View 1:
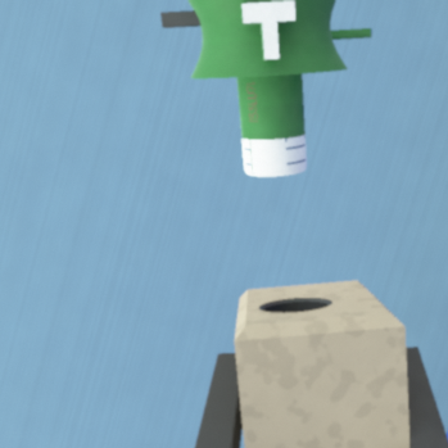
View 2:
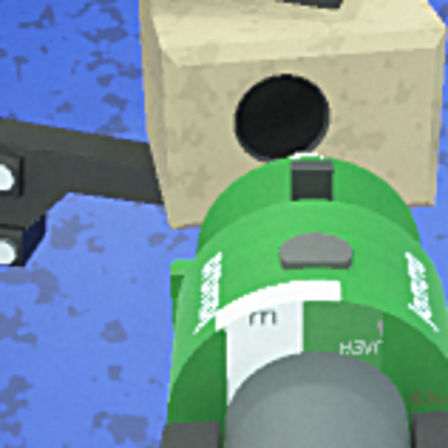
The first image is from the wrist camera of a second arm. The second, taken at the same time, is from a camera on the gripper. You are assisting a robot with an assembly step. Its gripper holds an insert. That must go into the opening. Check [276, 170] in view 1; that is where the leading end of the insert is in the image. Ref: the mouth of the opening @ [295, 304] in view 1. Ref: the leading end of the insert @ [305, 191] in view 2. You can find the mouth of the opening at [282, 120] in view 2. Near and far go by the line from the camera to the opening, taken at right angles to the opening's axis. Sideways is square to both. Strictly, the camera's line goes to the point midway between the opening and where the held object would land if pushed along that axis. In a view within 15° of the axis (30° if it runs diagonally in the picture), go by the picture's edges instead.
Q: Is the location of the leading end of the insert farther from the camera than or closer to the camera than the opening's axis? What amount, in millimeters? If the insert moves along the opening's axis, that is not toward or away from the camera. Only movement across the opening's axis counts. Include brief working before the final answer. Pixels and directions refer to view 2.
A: View 2: tip at [305, 191], opening at [282, 120]
View 1: tip at [276, 170], opening at [295, 304]
Let g be the gap along the axis, d the offset away from view 2's camera, and s the offset to the right in view 2
s ≈ -0.9 mm
In view 2 it looks 10.0 mm out along the axis: 0.45 g + 0.89 d = 10.0
In view 1 it looks 25.7 mm out along the axis: 0.98 g + 0.08 d + 0.18 s = 25.7
Solving: g = 26.6 mm, d = -2.2 mm
So: Closer, 2.2 mm
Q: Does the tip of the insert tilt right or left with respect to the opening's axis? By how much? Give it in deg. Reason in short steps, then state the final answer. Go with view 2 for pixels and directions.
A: Tip at [305, 191]
50 mm back along its center line: [315, 414]
If it were straight, that would be at [397, 407]
The difference has a component of 77.7 px left
At about 9.38 px/mm, that's 77.7 / 9.38 = 8.3 mm
Its back end leans asin(8.3 / 50) = 10° that way, so its tip points right
So: Right, 10°
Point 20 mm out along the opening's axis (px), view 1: [287, 204]
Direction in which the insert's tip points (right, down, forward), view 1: [0.05, 0.92, 0.38]
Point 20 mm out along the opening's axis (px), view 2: [308, 180]
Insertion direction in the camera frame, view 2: [-0.19, -0.55, 0.81]
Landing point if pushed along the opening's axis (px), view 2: [271, 109]
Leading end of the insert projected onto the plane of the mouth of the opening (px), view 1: [286, 307]
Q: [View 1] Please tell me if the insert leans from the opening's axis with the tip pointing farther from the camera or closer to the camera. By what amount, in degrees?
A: Farther, 10°
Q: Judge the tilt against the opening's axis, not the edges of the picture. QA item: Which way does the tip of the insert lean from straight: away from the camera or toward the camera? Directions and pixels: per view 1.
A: The tip leans 10° away from the camera.
